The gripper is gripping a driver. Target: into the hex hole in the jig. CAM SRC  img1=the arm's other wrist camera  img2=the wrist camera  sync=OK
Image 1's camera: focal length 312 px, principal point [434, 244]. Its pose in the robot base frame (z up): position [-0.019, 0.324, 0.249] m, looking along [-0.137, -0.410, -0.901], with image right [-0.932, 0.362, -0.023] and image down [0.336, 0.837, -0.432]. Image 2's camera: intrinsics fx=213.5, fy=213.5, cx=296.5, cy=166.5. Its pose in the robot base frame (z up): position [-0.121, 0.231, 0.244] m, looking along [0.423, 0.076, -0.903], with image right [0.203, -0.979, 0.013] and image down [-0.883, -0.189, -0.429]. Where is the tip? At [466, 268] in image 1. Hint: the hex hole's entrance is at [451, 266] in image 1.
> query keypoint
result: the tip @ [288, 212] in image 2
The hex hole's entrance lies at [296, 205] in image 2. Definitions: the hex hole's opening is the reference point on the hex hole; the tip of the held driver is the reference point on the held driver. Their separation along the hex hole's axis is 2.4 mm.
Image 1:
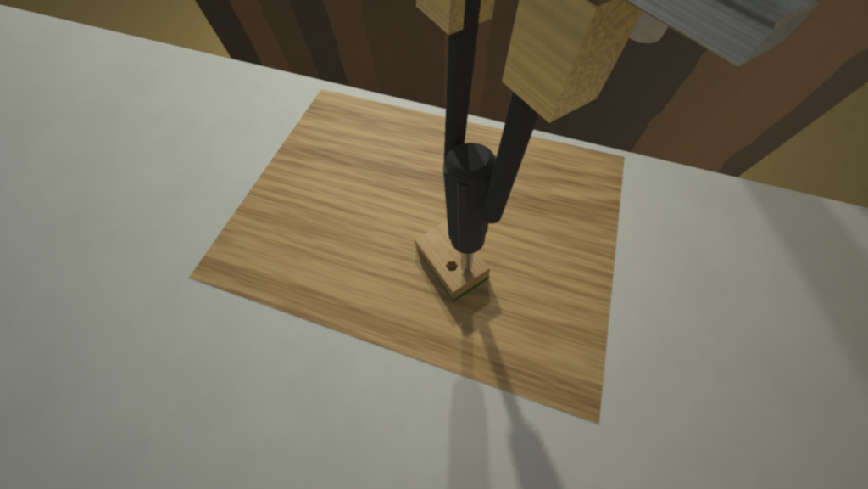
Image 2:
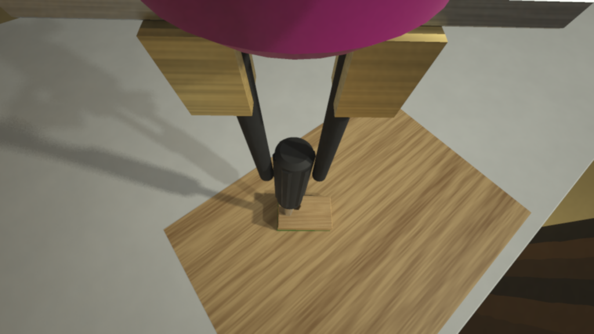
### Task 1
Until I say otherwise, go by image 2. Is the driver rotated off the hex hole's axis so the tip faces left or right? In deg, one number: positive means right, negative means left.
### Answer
2
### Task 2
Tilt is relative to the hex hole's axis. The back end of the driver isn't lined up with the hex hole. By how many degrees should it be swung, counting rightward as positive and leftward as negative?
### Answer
+2°
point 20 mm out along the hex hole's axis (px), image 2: [298, 200]
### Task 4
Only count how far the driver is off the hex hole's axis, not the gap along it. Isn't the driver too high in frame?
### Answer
No
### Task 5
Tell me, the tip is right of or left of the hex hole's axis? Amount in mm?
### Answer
left, 9.0 mm
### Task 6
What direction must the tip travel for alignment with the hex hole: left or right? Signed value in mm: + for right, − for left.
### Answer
9.0
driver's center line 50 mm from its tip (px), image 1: [467, 237]
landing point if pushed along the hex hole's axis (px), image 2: [287, 212]
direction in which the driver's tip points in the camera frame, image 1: [0.08, 0.46, 0.89]
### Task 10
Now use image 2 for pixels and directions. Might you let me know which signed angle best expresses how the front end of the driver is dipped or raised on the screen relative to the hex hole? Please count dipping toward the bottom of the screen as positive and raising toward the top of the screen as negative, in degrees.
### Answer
+2°
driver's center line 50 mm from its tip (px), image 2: [289, 196]
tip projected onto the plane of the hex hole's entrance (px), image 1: [466, 269]
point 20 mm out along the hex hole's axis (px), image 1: [451, 254]
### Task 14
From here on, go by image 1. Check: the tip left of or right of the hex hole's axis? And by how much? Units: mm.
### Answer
right, 11.6 mm
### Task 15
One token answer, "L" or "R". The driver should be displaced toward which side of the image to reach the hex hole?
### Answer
L
